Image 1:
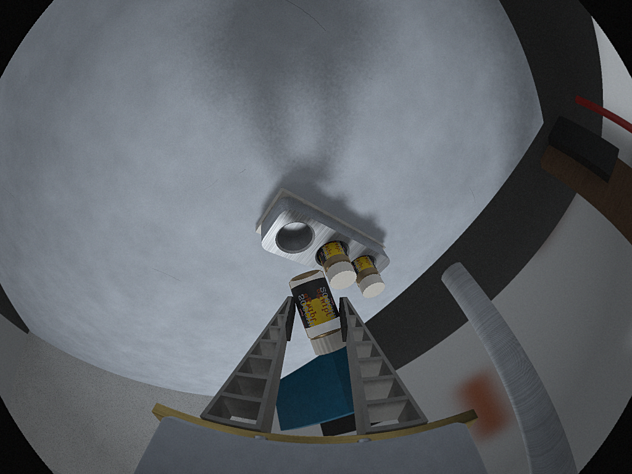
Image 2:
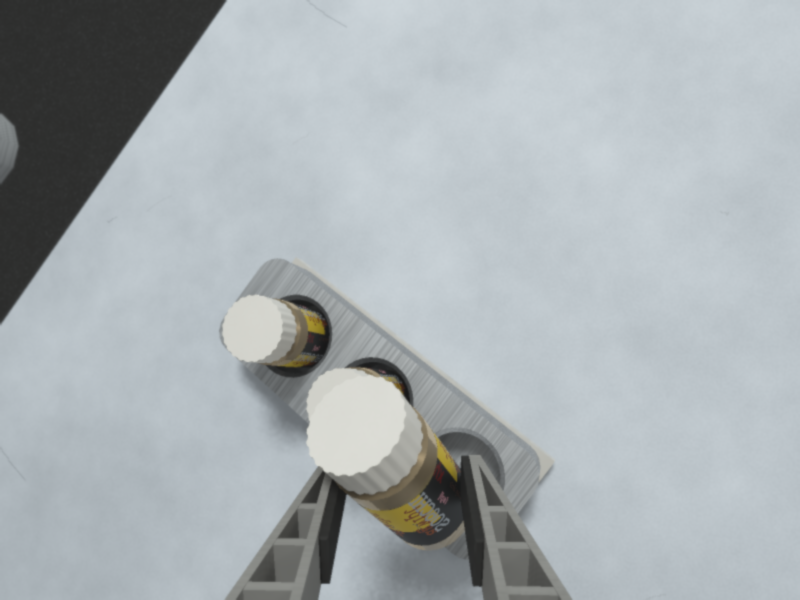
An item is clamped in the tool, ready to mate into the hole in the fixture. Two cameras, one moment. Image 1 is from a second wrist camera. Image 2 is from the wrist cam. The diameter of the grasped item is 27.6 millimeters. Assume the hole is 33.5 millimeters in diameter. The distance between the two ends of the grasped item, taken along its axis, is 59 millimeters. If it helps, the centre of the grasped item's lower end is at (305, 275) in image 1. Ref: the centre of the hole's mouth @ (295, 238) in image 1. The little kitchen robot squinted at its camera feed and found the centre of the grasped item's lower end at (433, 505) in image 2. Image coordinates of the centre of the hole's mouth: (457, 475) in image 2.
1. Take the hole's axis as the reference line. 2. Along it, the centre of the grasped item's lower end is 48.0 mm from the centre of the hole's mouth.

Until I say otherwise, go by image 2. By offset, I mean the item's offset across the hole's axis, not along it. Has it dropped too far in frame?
Yes
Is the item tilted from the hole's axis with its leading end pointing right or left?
right
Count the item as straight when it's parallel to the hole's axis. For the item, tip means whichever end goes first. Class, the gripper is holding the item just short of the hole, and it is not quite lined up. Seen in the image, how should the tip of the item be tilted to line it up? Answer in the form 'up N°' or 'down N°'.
up 29°
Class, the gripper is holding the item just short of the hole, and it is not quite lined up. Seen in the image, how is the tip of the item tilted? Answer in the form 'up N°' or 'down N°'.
down 29°
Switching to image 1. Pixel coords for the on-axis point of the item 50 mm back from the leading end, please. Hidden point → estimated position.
(328, 337)
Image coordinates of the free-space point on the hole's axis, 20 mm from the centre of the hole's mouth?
(299, 253)
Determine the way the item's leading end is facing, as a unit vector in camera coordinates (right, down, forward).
[-0.34, -0.88, 0.32]
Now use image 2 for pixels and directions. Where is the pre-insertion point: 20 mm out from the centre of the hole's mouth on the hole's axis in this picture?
(448, 483)
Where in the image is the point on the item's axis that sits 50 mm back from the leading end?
(370, 438)
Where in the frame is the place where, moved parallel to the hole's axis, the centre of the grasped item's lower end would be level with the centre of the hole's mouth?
(457, 480)
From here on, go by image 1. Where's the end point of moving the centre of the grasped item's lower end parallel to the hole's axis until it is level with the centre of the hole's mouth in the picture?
(295, 236)
